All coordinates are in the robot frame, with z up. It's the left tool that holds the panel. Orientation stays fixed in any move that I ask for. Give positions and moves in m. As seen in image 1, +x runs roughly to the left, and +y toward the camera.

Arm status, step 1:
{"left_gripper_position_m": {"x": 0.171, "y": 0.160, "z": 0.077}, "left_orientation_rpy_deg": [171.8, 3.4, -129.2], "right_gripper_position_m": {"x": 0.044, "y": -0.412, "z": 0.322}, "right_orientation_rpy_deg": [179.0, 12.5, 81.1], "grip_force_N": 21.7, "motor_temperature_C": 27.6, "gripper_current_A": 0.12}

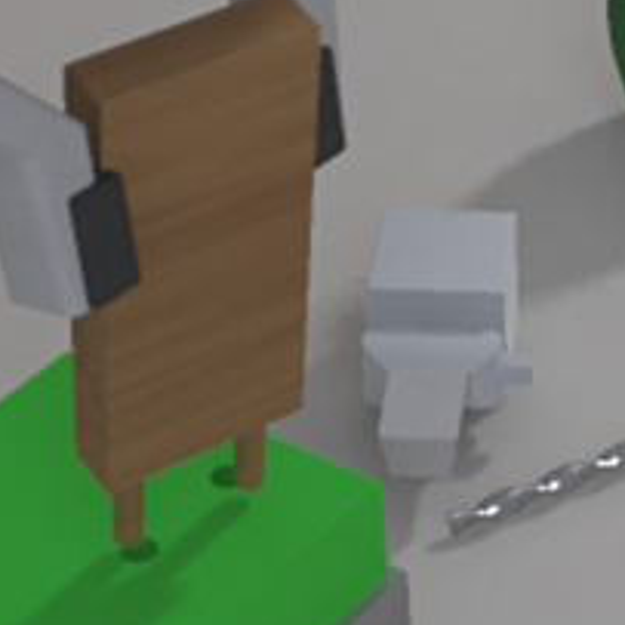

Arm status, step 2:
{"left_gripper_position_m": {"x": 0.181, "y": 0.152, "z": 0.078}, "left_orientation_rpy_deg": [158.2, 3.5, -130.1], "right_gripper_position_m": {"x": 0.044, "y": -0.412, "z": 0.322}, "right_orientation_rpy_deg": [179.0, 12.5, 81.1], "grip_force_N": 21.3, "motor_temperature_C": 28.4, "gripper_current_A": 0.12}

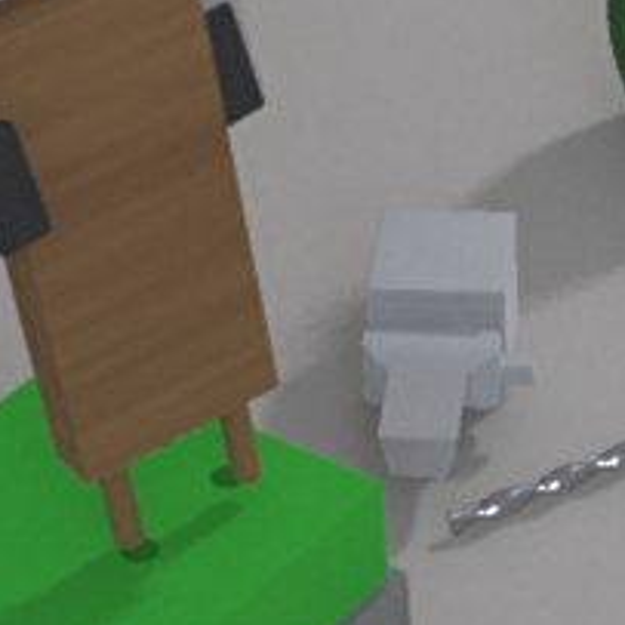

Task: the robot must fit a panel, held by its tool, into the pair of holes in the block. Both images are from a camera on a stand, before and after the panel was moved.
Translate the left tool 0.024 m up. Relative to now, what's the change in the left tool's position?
{"x": 0.000, "y": 0.000, "z": 0.024}
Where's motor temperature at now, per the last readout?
28.4 C
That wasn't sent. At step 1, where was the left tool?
{"x": 0.171, "y": 0.160, "z": 0.077}
